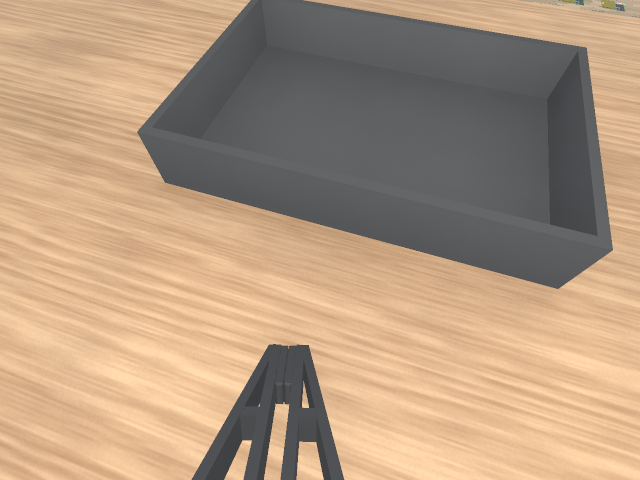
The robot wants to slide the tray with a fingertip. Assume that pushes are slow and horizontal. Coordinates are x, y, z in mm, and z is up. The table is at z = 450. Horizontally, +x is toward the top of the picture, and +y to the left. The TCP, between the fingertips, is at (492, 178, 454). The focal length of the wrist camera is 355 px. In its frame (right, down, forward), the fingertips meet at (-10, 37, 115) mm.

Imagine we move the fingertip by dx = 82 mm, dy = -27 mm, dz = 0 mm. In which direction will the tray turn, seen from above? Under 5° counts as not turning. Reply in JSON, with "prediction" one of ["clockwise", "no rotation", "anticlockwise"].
{"prediction": "no rotation"}

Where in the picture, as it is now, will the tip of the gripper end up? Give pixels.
(358, 167)
